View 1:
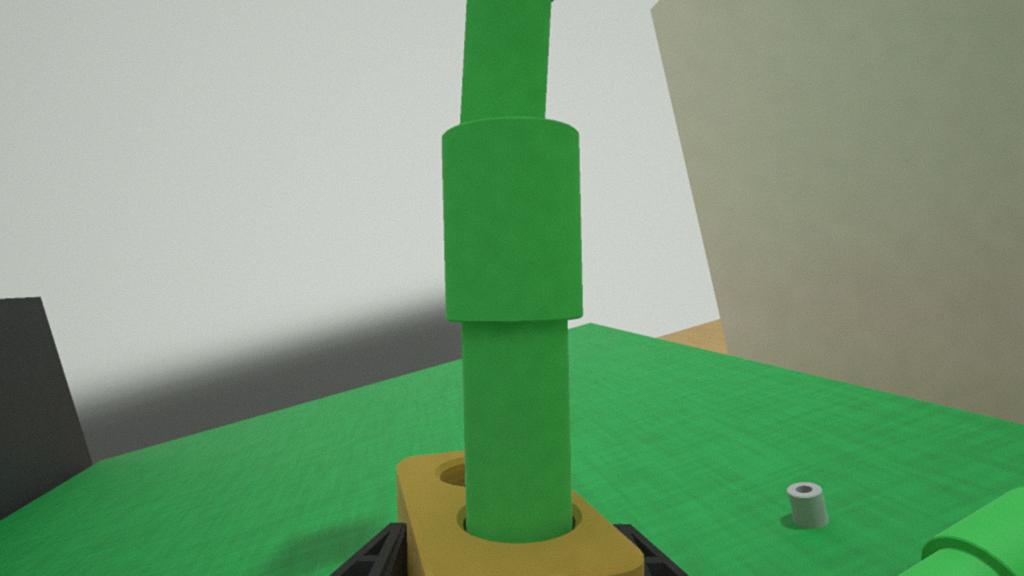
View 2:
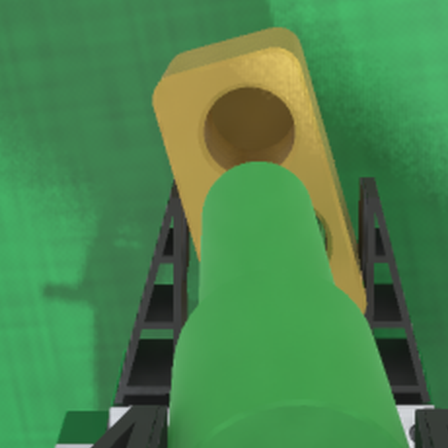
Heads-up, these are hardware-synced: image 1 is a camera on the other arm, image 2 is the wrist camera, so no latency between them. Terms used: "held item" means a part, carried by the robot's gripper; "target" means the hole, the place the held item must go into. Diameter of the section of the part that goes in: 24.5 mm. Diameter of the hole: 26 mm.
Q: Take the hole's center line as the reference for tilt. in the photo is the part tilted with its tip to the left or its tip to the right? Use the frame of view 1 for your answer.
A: left
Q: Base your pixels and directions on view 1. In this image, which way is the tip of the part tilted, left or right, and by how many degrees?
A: Left, 4 degrees
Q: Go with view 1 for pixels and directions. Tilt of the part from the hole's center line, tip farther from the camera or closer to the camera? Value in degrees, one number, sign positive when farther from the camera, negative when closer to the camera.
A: -1
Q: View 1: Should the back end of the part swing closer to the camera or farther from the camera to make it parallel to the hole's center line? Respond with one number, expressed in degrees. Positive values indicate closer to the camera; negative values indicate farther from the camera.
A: 1
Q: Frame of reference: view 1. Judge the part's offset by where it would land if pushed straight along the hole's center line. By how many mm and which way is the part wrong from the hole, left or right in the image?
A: 4.9 mm right
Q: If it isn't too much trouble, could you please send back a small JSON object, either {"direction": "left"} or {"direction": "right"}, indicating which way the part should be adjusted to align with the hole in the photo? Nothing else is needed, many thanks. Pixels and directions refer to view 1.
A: {"direction": "left"}
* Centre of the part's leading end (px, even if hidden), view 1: x=496, y=240
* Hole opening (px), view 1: x=484, y=469
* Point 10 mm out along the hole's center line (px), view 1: x=483, y=435
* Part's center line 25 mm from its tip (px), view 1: x=500, y=153
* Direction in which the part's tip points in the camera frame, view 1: [-0.05, 1.00, 0.00]
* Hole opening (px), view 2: x=249, y=133
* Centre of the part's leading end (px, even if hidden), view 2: x=257, y=213
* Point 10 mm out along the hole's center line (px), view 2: x=247, y=143
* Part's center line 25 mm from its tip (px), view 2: x=262, y=253
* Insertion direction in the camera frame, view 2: [-0.01, -0.09, 1.00]
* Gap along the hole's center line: 66.2 mm
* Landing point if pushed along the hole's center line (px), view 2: x=266, y=133
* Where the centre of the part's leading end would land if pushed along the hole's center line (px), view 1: x=501, y=469
